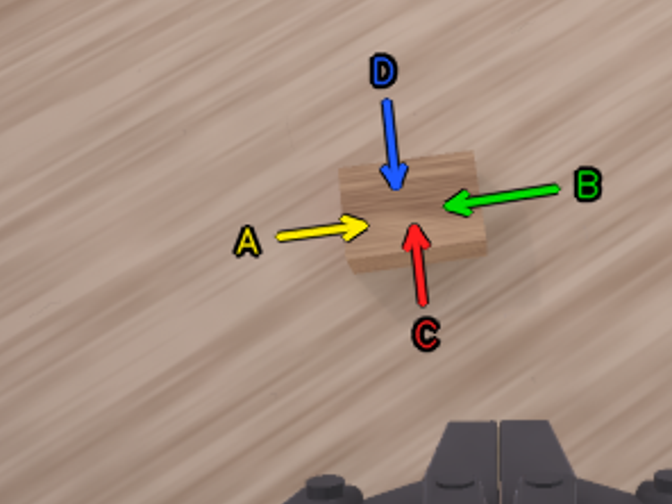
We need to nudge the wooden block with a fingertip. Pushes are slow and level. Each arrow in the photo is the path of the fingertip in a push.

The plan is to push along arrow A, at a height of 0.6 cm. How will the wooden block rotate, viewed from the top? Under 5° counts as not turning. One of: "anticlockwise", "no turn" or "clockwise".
no turn
